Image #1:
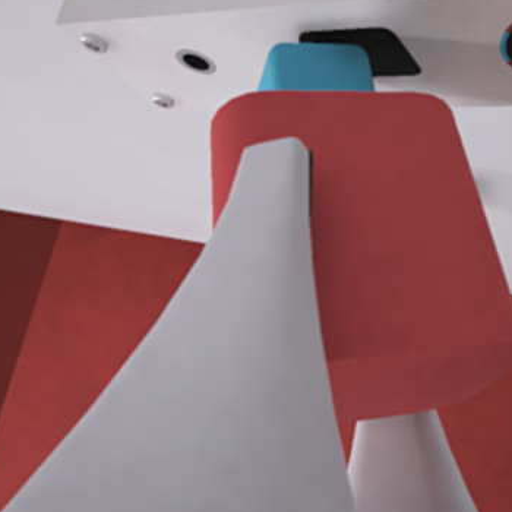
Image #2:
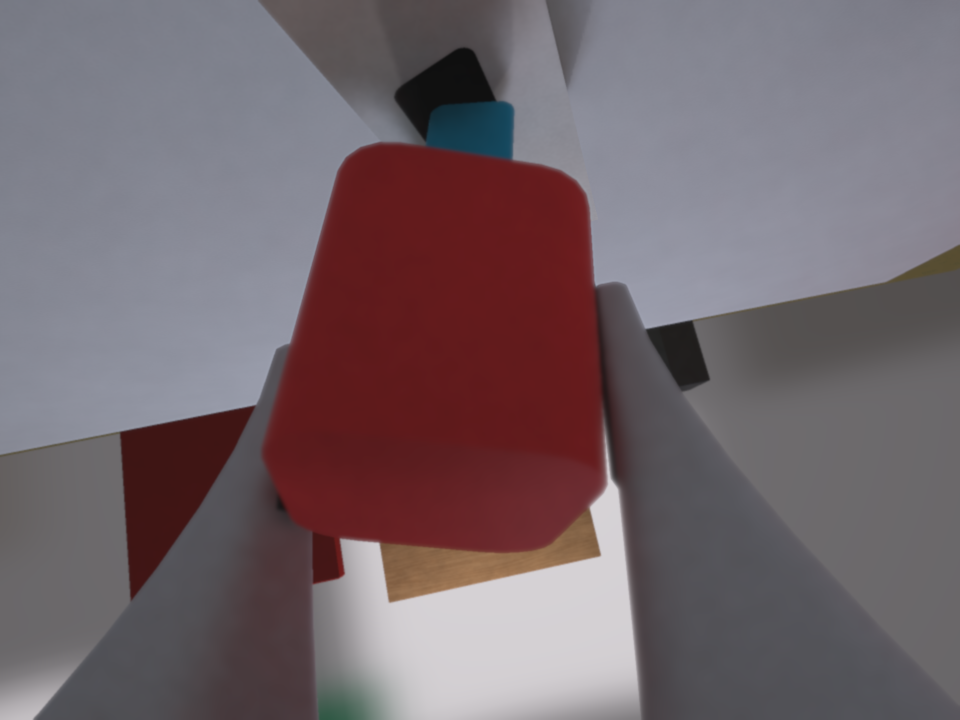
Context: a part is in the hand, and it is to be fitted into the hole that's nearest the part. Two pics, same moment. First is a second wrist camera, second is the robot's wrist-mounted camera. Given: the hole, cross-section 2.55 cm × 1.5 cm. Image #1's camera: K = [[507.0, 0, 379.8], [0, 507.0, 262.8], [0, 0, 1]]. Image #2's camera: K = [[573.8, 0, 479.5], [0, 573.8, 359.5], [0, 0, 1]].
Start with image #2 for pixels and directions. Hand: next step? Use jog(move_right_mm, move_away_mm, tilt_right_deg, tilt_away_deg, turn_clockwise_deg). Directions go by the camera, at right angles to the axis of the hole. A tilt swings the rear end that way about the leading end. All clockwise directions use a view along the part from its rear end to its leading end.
jog(-0.6, -7.2, 12, 21, -27)
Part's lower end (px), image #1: (316, 71)
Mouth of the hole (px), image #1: (354, 54)
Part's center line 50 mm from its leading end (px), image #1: (353, 295)
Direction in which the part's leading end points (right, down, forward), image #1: [-0.17, -0.87, 0.45]
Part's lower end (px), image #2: (466, 153)
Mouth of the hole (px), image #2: (452, 110)
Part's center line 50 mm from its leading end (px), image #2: (441, 394)
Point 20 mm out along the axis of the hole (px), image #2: (475, 214)
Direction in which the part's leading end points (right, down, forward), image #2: [0.05, -0.85, 0.53]
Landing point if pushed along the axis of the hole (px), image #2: (461, 133)
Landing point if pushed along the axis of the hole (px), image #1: (320, 53)
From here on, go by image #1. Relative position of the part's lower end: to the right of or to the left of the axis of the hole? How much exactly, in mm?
Left, 6.7 mm
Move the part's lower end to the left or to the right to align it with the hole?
Right
